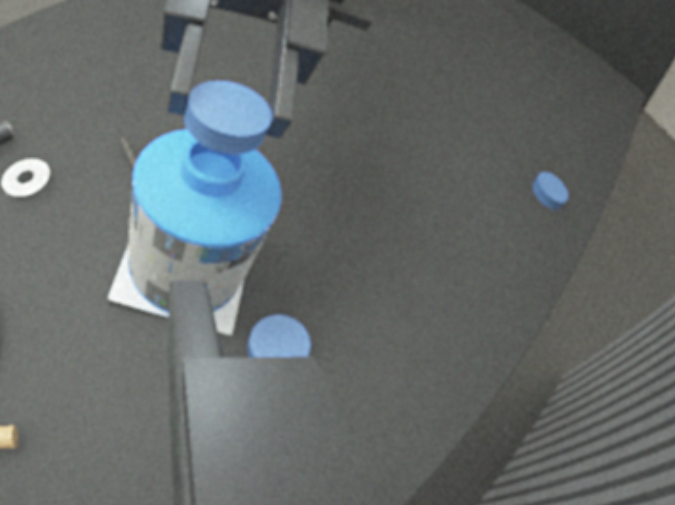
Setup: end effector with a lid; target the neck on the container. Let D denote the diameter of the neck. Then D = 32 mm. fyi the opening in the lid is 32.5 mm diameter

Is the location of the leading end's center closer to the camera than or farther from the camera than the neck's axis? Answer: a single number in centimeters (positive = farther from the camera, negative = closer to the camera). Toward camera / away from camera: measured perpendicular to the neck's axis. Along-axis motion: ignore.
-0.10
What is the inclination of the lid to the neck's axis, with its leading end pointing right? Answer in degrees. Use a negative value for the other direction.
-1
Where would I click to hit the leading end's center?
(224, 125)
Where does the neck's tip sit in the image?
(215, 157)
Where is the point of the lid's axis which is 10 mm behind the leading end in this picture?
(229, 109)
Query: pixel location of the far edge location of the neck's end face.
(220, 137)
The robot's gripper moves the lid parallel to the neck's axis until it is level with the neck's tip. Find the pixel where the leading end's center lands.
(215, 159)
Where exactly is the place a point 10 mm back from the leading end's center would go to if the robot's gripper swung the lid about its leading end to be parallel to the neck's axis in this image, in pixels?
(229, 109)
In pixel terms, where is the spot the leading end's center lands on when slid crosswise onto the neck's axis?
(224, 124)
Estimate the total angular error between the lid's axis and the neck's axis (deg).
2
